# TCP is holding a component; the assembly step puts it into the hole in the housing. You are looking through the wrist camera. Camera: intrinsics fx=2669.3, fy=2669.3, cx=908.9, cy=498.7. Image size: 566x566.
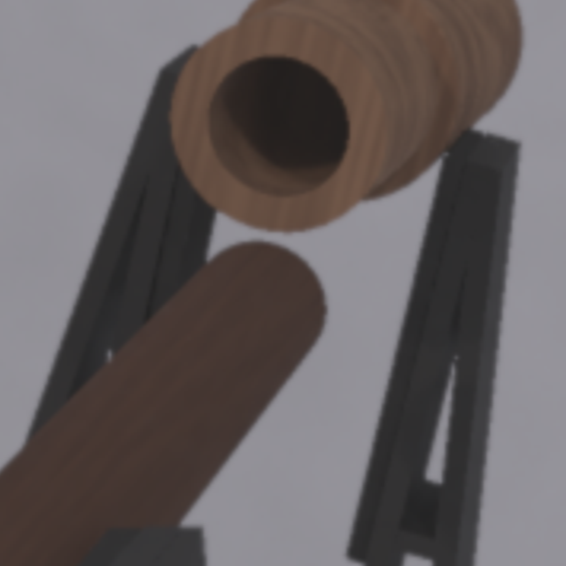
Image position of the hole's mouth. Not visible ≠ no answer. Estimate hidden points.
(278, 126)
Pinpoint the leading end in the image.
(260, 304)
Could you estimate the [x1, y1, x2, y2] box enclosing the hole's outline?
[208, 55, 349, 196]
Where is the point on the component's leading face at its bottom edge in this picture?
(265, 368)
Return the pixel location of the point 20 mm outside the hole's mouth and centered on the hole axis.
(200, 177)
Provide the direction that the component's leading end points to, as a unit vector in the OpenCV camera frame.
[-0.01, -0.33, 0.95]
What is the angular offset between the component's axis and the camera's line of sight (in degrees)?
20°
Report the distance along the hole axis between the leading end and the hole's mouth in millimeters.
4 mm
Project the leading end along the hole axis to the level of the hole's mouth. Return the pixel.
(276, 290)
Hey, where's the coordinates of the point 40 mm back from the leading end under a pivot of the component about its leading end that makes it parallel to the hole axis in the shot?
(74, 475)
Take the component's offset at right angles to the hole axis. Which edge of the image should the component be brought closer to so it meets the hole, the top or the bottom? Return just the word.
top
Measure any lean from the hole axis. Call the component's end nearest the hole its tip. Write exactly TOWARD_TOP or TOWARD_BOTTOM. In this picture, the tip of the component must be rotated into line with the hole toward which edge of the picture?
TOWARD_BOTTOM
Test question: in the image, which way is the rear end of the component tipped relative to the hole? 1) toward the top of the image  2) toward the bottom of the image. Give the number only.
2
